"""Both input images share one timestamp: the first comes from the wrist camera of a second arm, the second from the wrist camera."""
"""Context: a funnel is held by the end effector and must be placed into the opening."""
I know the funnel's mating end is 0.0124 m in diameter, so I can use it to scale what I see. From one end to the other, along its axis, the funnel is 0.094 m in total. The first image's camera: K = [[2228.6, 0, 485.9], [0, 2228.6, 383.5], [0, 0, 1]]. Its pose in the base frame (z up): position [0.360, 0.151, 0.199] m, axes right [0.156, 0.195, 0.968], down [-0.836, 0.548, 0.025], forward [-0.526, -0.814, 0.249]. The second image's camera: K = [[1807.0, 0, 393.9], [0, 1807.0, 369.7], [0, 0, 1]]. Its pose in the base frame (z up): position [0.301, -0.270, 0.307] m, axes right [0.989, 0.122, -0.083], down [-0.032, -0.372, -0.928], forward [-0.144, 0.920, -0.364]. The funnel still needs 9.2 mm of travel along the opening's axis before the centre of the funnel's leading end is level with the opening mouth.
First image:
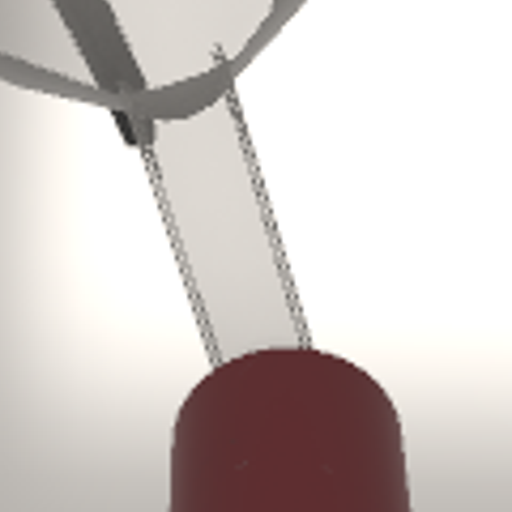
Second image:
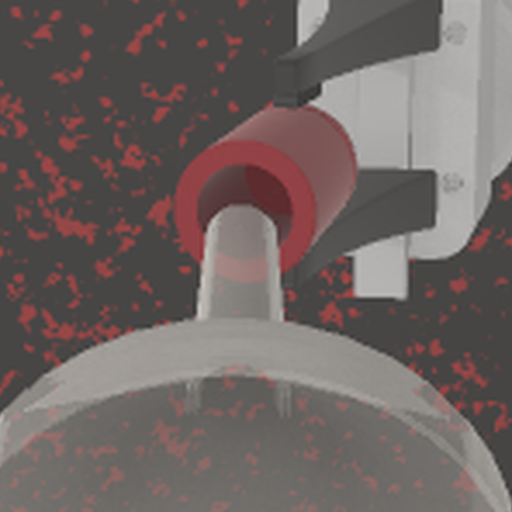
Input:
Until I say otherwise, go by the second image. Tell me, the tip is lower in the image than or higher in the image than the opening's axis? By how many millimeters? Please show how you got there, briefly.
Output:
Tip at (241, 237), opening at (244, 212)
Gap along the axis ≈ 9.2 mm
Pushed straight in, it lands at (254, 224)
Its miss has a component of 11.4 px toward the bottom of the picture
Scale that way ≈ 6.69 px/mm
Offset = 11.4 / 6.69 = 1.7 mm
Answer: lower, 1.7 mm
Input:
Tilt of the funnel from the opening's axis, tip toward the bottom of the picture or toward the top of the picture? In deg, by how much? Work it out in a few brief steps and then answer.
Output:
Tip at (241, 237)
50 mm back along its center line: (238, 410)
If it were straight, that would be at (150, 327)
The difference has a component of 84.8 px toward the bottom of the picture
At about 8.22 px/mm, that's 84.8 / 8.22 = 10.3 mm
Its tail end leans asin(10.3 / 50) = 12° that way, so its tip points toward the top of the picture
Answer: up, 12 degrees
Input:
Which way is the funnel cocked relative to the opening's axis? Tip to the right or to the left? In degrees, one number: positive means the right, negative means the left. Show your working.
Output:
Tip at (241, 237)
50 mm back along its center line: (238, 410)
If it were straight, that would be at (150, 327)
The difference has a component of 80.4 px to the right
At about 8.38 px/mm, that's 80.4 / 8.38 = 9.6 mm
Its tail end leans asin(9.6 / 50) = 11° that way, so its tip points to the left
Answer: -11
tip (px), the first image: (268, 375)
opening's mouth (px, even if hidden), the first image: (287, 441)
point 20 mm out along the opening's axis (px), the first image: (282, 330)
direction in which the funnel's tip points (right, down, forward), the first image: [0.28, 0.69, -0.67]
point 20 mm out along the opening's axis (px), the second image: (214, 241)
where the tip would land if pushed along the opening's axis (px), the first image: (269, 428)
